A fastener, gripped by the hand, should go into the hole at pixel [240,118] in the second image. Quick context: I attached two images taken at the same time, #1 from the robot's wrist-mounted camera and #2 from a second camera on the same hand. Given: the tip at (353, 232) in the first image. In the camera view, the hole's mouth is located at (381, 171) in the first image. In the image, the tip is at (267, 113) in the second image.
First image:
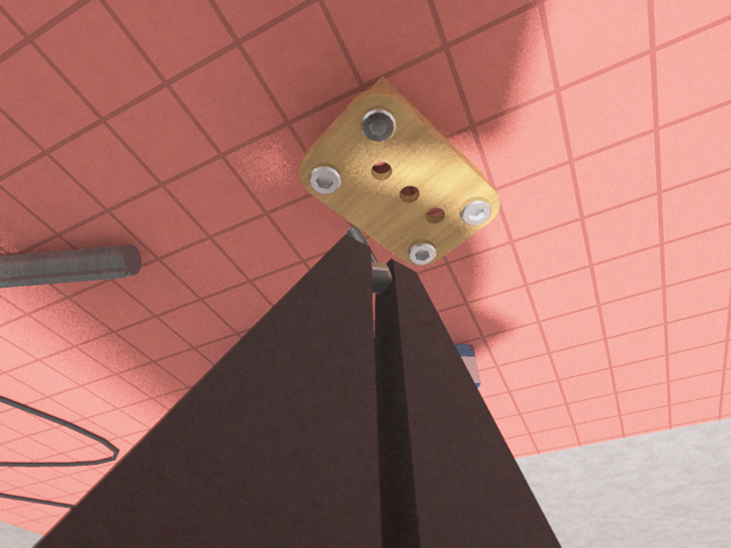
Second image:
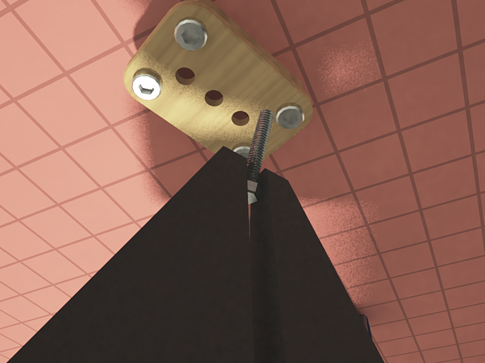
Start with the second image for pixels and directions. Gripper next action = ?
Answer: Tilt the fastener's back end 13° right and 14° closer to the camera, pivoting on its tip. Shift the fastener 6 mm left and 8 mm farther from the camera. Then guide it straight in.
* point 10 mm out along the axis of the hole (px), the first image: (382, 199)
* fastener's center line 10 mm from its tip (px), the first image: (364, 254)
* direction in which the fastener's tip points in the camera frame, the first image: [-0.22, -0.46, 0.86]
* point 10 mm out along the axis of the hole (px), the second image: (240, 145)
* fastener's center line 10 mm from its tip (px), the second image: (256, 153)
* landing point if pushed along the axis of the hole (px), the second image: (265, 88)
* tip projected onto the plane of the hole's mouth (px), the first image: (354, 204)
